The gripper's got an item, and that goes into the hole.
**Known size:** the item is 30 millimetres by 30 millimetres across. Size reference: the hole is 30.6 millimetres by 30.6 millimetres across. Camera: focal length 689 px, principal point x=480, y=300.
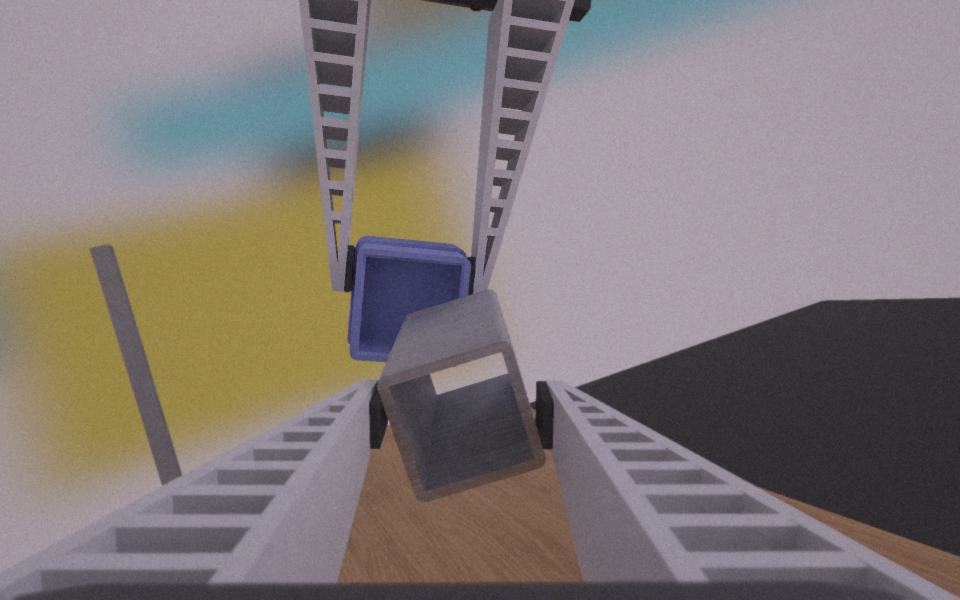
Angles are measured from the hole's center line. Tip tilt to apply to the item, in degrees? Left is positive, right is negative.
+7.0°
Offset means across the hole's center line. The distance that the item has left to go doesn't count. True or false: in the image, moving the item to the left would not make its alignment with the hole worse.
True
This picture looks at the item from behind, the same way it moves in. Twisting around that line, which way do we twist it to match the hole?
Clockwise.
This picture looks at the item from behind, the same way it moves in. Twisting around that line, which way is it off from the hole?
Counterclockwise.
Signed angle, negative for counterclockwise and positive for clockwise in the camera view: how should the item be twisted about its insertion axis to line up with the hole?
23.5°
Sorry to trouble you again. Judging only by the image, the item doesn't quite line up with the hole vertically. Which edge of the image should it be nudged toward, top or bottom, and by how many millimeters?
Top, 10.9 mm
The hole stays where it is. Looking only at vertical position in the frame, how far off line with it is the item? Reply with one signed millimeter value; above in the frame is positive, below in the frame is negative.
-10.9 mm
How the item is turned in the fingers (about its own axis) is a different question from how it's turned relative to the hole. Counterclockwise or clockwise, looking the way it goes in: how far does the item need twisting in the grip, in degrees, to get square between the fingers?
clockwise, 17.7 degrees
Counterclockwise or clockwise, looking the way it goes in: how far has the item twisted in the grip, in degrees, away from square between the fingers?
counterclockwise, 17.7 degrees
